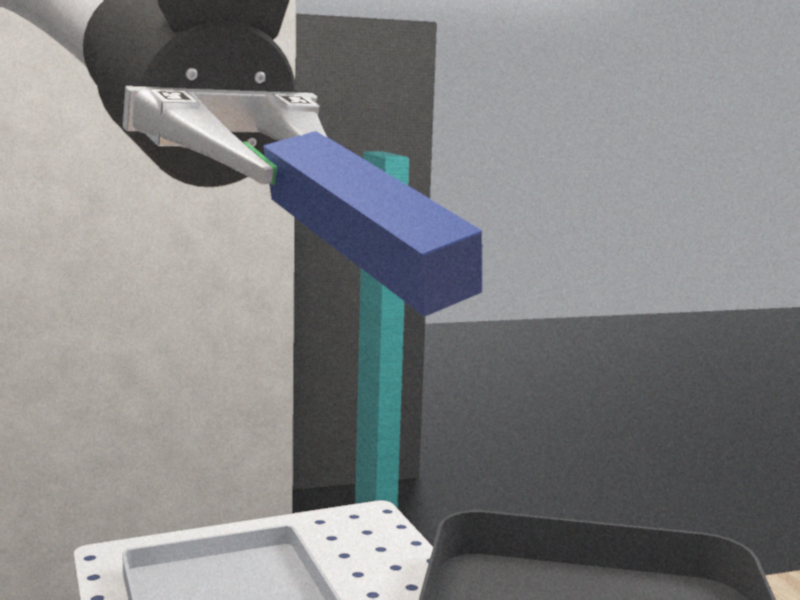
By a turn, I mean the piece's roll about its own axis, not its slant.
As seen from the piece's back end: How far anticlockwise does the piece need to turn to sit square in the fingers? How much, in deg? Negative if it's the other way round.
16
